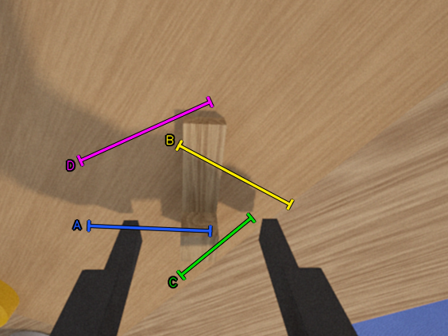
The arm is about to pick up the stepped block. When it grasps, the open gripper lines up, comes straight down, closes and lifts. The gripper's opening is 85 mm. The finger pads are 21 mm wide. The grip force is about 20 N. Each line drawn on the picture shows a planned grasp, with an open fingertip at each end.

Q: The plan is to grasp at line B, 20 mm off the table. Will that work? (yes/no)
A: no
